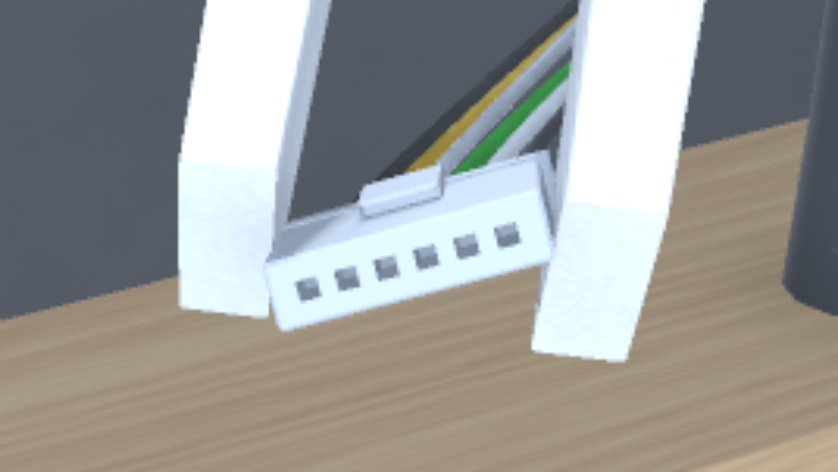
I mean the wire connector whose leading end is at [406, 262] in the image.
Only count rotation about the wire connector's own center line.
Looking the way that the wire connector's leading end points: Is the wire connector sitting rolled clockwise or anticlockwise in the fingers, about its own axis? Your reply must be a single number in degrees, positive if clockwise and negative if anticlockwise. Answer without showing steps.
22.5

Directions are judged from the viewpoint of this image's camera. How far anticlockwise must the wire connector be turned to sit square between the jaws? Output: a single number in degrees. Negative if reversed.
-22.5
